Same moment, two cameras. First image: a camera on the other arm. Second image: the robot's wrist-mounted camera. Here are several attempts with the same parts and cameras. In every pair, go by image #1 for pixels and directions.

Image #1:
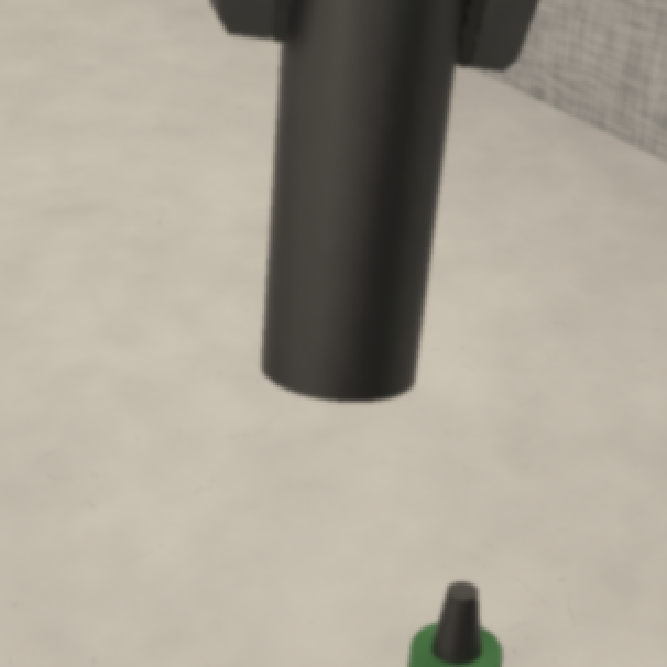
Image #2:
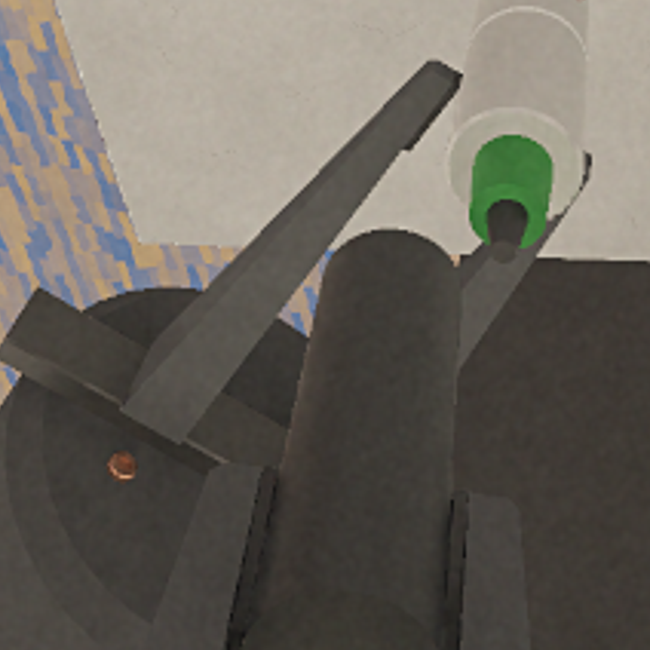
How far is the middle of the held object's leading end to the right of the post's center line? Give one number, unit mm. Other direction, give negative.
-13.8
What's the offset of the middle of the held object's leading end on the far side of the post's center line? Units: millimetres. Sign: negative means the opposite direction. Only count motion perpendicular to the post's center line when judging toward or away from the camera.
3.8
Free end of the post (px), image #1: (462, 590)
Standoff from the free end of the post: 21.5 mm

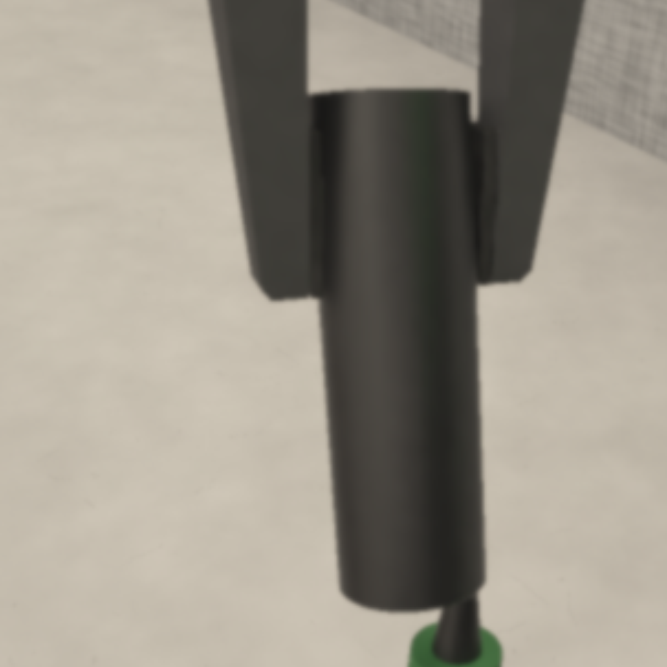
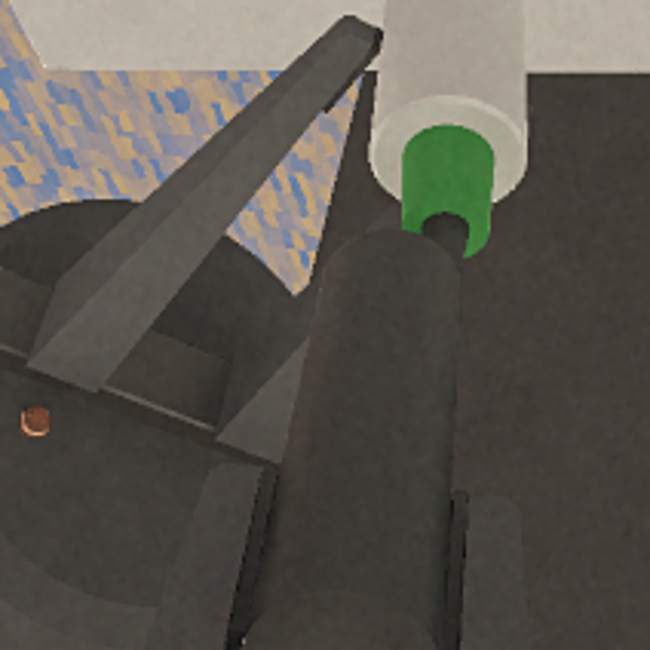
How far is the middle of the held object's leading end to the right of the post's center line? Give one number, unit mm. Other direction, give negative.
-5.1
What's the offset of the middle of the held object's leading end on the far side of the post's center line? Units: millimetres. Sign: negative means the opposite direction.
-1.9
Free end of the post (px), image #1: (462, 590)
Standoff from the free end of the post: 1.8 mm
